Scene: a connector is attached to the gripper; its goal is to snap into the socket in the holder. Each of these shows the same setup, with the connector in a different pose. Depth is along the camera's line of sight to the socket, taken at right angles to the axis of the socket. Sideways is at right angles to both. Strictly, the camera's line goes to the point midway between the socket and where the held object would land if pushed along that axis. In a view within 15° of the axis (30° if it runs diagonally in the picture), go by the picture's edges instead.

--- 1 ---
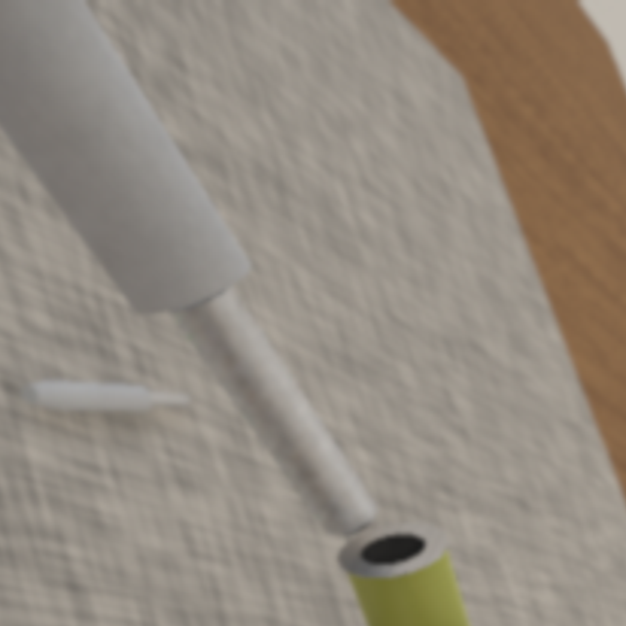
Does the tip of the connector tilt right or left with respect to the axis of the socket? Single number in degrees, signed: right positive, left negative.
+13.0

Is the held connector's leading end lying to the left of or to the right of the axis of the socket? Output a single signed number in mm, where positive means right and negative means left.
-1.9

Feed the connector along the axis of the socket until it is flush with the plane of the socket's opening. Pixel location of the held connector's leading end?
[360, 539]

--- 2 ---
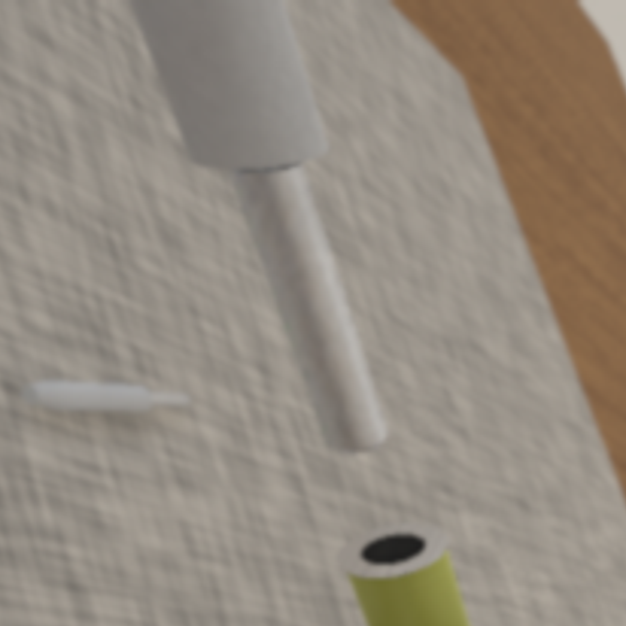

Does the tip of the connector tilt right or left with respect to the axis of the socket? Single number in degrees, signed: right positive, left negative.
+0.1

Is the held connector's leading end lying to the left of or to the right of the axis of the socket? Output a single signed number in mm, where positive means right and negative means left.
+0.2

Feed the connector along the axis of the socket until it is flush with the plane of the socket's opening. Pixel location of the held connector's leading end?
[395, 548]

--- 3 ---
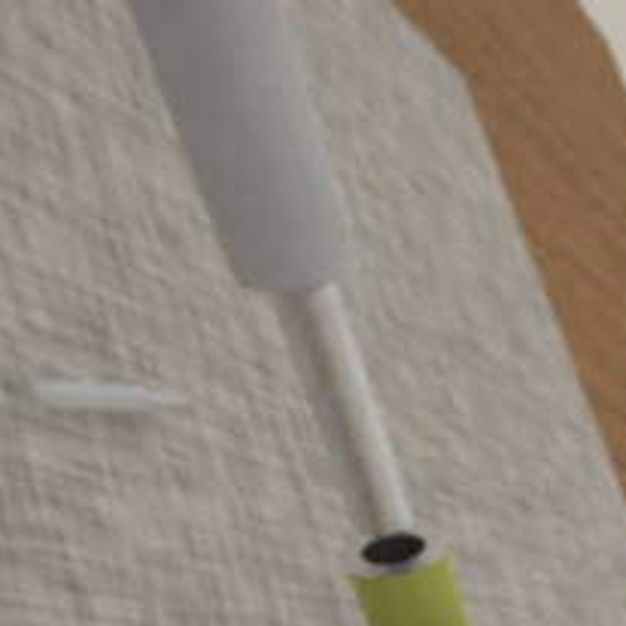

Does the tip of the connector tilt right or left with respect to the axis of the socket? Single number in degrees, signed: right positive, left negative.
0.0

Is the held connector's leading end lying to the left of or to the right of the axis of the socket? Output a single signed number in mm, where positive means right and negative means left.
0.0

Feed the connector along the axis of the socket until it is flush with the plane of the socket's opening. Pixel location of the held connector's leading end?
[393, 549]

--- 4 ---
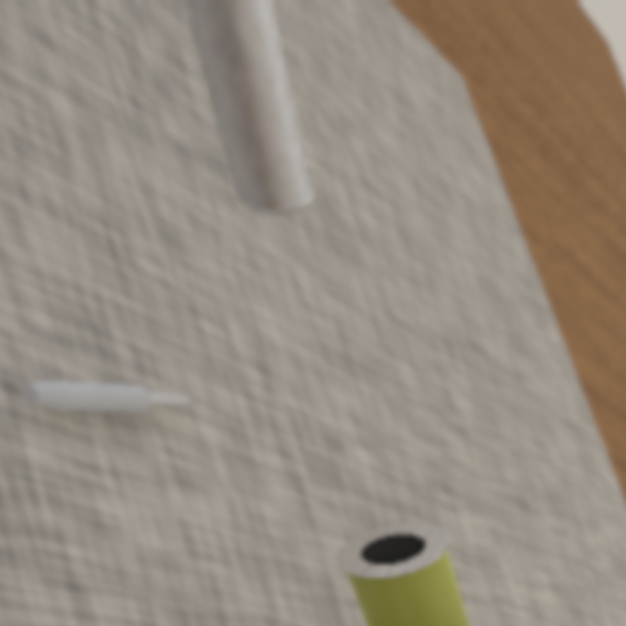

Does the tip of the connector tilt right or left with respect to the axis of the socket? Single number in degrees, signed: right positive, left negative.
-5.4

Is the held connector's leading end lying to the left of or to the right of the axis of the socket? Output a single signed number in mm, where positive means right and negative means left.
+0.1

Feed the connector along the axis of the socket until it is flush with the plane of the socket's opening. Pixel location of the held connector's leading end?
[398, 559]

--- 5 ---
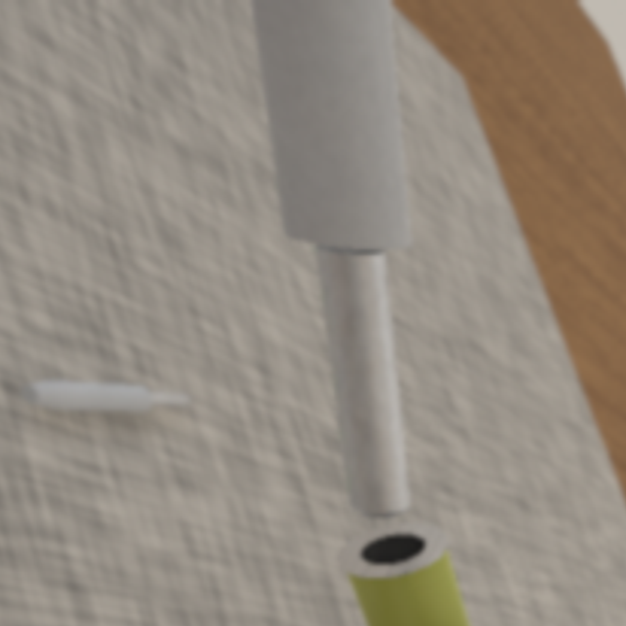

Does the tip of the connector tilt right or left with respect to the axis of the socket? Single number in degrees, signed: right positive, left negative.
-11.0

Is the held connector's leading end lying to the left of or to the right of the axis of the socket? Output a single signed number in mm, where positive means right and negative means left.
0.0

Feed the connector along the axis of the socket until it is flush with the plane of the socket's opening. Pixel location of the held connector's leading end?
[393, 548]

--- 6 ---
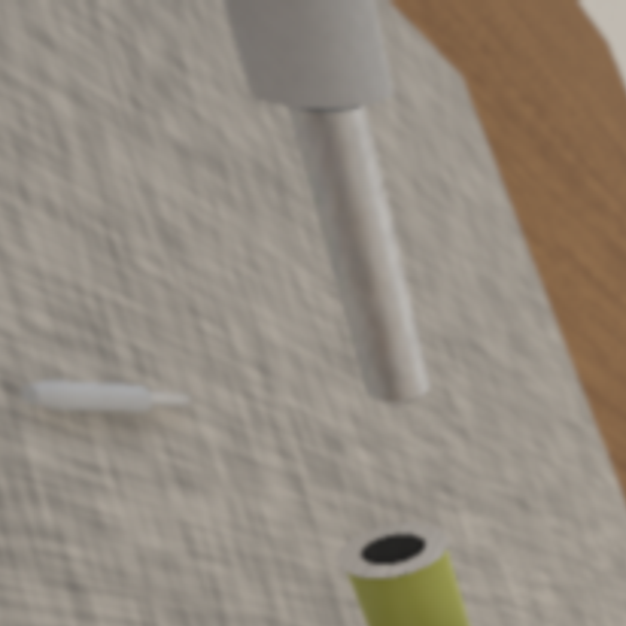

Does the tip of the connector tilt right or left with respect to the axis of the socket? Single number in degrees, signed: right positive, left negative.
-2.5

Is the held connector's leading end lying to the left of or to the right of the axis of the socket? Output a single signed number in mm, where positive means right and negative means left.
+3.5

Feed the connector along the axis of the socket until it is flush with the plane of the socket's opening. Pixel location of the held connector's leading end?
[445, 545]

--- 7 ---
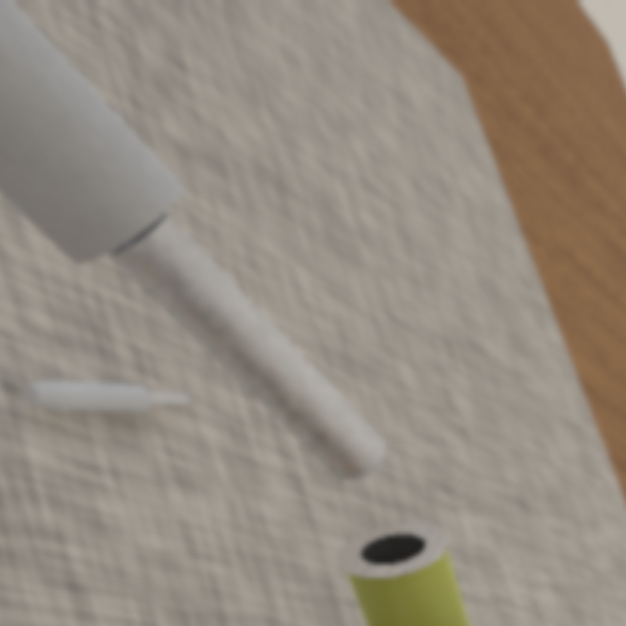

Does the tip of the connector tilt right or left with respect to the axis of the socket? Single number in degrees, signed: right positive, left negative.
+25.2

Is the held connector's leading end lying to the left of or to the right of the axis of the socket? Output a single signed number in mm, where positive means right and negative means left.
+0.2

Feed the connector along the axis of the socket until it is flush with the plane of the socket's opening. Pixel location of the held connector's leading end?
[399, 558]

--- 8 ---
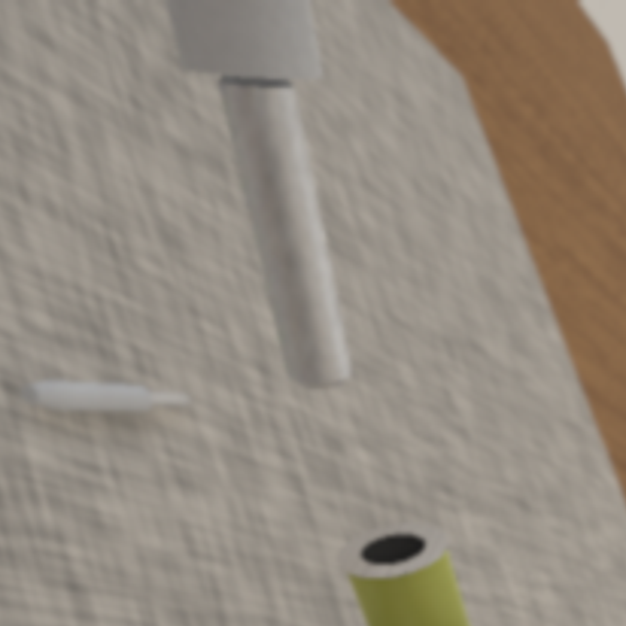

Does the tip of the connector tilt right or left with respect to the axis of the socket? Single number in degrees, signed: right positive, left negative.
-6.7

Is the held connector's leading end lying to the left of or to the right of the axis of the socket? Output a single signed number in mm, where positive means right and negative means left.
-0.8

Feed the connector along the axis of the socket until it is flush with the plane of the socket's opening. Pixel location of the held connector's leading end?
[375, 534]
